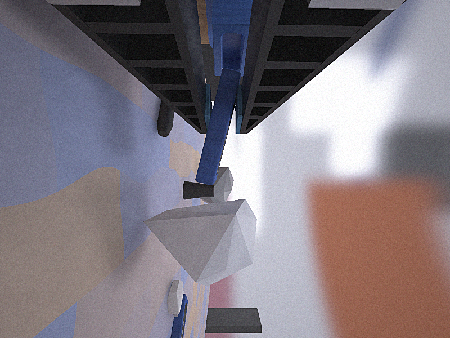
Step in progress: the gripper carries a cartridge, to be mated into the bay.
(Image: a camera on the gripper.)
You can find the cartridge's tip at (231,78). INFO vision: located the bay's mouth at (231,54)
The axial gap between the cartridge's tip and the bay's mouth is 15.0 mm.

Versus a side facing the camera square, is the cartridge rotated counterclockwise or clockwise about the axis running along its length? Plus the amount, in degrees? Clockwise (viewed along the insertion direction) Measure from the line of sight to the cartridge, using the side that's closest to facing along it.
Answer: 5° counterclockwise
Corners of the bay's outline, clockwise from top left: (222,34), (243,34), (239,70), (222,70)
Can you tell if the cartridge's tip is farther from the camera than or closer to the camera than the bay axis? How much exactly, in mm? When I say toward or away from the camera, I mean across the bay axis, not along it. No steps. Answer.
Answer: 0.0 mm
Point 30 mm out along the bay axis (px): (232,103)
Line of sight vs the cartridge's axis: 69°
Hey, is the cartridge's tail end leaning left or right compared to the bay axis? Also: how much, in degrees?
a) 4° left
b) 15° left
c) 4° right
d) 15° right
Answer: b
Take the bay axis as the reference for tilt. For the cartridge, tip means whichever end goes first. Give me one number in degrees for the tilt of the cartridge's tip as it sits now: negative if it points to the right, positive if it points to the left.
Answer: -15°
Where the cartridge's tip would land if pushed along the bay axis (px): (231,54)
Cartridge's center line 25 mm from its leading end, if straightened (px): (232,122)
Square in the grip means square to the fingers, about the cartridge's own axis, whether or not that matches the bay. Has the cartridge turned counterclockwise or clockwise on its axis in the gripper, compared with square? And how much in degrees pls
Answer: 2° counterclockwise
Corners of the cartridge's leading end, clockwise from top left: (224,67), (240,71), (238,87), (225,84)
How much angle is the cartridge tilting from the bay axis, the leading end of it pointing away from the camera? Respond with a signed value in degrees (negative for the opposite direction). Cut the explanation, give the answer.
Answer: -18
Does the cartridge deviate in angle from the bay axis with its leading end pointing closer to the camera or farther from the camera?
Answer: Closer
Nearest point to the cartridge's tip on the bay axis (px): (231,78)
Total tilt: 23°
